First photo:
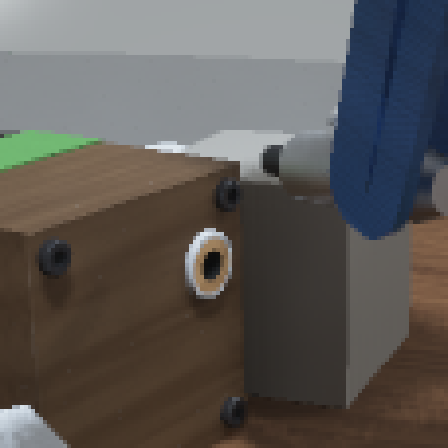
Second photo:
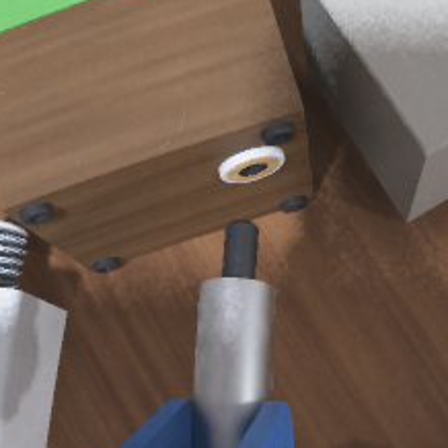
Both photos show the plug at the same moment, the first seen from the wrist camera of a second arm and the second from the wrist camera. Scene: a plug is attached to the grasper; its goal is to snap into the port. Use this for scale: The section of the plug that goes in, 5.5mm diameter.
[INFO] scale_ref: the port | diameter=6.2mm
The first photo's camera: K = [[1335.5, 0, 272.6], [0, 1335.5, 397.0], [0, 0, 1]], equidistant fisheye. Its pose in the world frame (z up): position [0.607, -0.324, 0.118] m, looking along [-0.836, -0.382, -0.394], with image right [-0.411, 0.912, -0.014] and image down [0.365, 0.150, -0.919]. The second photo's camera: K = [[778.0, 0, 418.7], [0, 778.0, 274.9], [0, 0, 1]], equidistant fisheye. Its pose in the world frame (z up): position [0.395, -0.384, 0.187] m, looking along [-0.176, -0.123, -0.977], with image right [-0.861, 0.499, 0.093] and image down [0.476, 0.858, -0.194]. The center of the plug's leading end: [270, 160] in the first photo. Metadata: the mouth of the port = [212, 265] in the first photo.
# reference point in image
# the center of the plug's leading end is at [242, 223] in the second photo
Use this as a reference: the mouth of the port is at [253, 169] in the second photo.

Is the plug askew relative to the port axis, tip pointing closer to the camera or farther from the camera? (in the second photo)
farther
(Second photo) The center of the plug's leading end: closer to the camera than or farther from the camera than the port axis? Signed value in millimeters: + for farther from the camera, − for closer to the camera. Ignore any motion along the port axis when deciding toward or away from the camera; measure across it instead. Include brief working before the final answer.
The second photo: tip at [242, 223], port at [253, 169]
The first photo: tip at [270, 160], port at [212, 265]
Let g be the gap along the axis, d the offset away from the second photo's camera, and s the offset to the right in the second photo
s ≈ -4.6 mm
In the second photo it looks 7.9 mm out along the axis: 0.94 g + 0.34 d + 0.01 s = 7.9
In the first photo it looks -20.7 mm across the axis (down is positive): 0.94 d - 0.35 s = -20.7
Solving: g = 17.0 mm, d = -23.7 mm
Final answer: -23.7
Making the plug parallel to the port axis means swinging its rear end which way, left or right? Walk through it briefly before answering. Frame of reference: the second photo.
Tip at [242, 223]
30 mm back along its center line: [231, 407]
If it were straight, that would be at [297, 399]
The difference has a component of 63.9 px left
At about 6.35 px/mm, that's 63.9 / 6.35 = 10.1 mm
Its rear end leans asin(10.1 / 30) = 20° that way, so its tip points right
Final answer: right
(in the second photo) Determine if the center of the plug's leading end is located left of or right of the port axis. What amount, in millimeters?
left, 4.6 mm
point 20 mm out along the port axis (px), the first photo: [297, 283]
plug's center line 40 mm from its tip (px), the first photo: [417, 184]
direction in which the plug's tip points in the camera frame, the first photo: [-0.57, -0.23, 0.79]
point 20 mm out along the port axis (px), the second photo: [281, 263]
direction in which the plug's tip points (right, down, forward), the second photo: [0.00, -0.96, 0.28]
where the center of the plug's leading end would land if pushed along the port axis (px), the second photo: [216, 131]
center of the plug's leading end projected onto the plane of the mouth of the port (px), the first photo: [195, 149]
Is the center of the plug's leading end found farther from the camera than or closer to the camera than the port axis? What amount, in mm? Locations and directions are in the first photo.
closer, 11.5 mm
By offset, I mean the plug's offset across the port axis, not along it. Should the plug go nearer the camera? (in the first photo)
No
